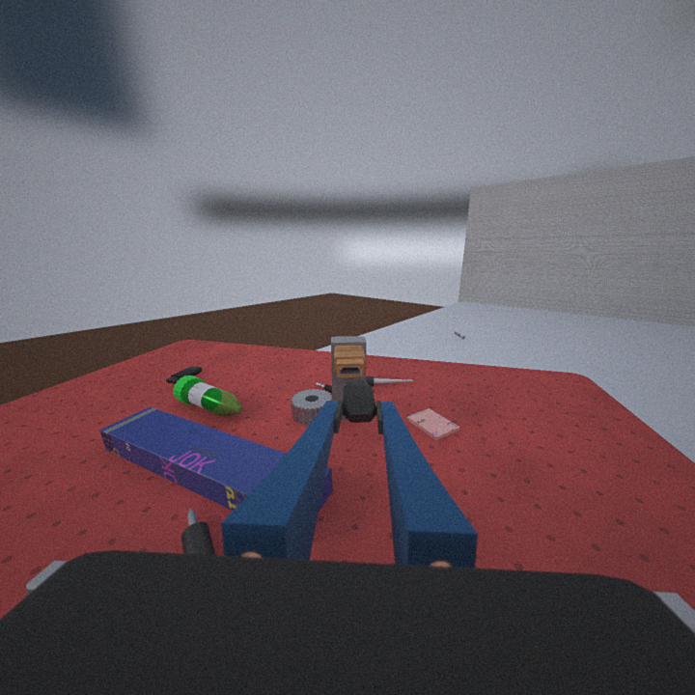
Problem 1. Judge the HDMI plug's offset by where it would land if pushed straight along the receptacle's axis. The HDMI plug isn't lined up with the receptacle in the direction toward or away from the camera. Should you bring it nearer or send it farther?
Nearer
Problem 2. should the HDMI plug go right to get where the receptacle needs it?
no
